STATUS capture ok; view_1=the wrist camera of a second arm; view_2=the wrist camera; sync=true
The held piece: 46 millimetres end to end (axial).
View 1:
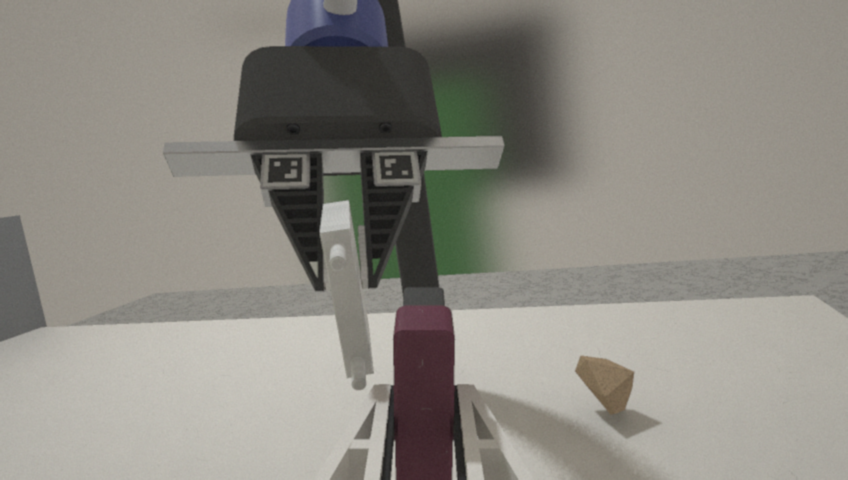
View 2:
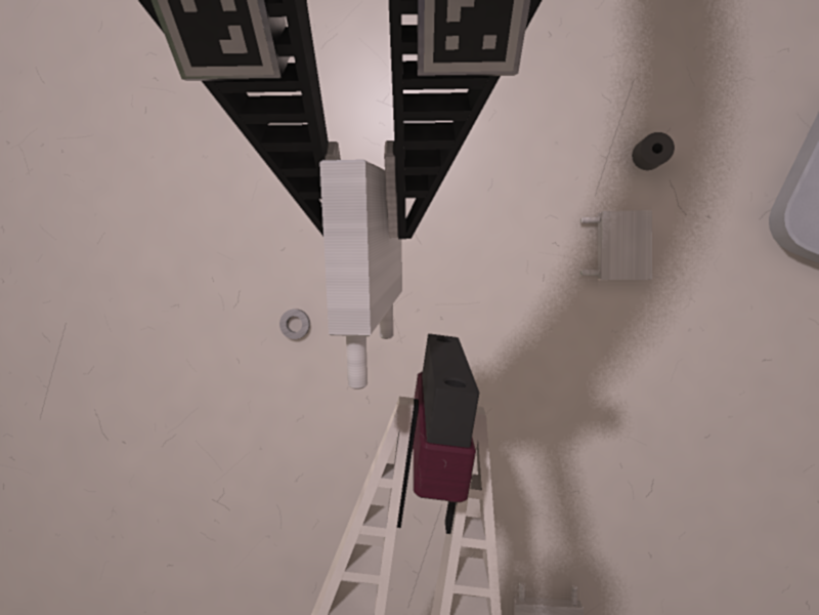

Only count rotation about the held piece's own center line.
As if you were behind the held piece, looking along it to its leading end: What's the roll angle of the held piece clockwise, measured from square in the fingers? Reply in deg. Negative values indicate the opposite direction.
+6.5
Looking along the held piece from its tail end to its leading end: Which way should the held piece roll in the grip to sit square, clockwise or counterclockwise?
counterclockwise
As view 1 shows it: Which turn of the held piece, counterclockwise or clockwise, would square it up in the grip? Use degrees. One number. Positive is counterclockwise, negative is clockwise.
-6.5
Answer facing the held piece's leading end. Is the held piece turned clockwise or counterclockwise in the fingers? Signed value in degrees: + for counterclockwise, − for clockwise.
+6.5
